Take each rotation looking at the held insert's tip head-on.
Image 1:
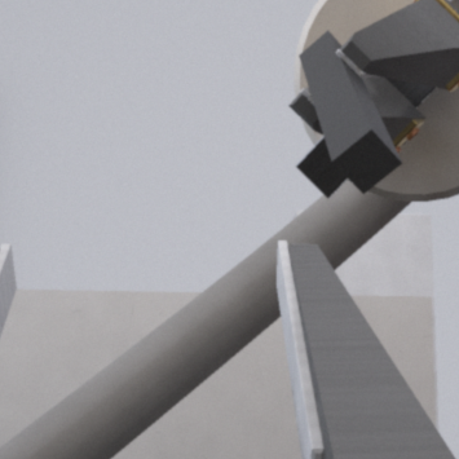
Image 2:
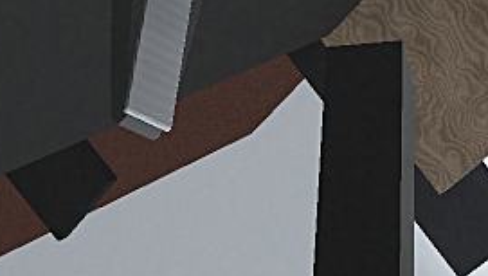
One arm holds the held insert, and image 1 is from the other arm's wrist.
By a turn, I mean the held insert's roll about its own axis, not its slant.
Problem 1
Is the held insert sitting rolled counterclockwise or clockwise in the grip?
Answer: clockwise
